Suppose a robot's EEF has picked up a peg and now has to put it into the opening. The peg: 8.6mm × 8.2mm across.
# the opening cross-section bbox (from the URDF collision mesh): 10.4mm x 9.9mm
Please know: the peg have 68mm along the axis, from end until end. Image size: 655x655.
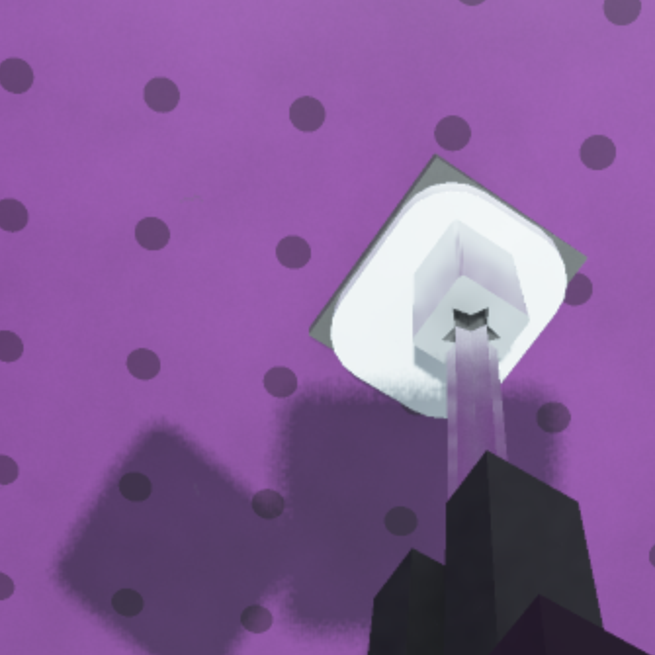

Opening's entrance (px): [471, 330]
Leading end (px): [471, 343]
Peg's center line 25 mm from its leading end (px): [476, 448]
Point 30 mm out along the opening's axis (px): [483, 430]
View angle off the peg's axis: 35 deg
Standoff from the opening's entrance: 5 mm
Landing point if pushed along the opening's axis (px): [470, 330]

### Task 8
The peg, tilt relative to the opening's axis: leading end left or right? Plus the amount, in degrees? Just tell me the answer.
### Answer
Right, 3 deg

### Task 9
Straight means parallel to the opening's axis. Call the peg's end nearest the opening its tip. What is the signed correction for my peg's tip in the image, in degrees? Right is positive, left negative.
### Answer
-3°

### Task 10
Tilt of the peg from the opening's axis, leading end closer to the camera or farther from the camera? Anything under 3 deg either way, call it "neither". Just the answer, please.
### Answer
Closer

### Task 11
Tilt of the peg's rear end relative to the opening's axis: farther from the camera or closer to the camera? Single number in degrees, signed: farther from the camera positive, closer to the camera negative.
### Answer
7
